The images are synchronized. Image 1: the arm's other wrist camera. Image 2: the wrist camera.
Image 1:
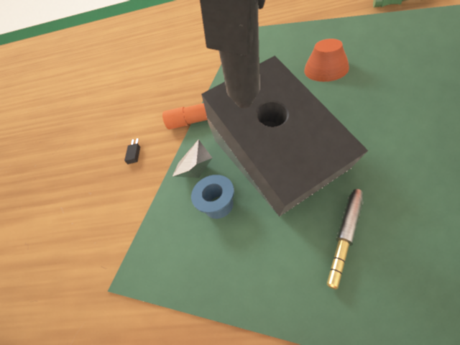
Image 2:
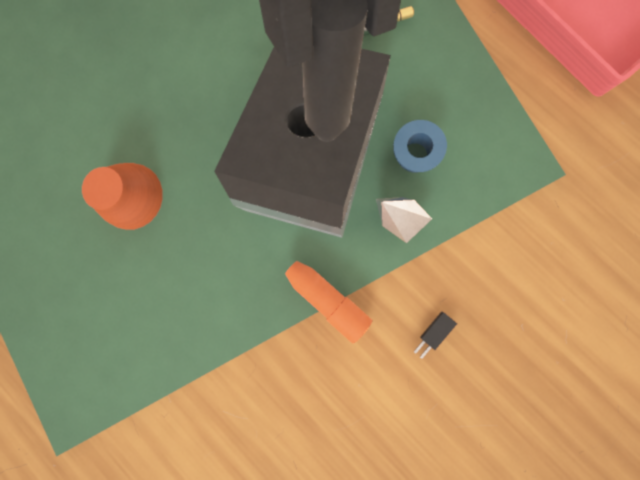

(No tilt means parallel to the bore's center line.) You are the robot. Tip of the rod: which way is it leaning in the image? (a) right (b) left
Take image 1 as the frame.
a

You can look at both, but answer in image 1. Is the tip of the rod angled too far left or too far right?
Too far right

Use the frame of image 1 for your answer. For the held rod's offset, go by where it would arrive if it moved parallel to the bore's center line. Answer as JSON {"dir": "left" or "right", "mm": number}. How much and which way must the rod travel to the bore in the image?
{"dir": "right", "mm": 20.5}
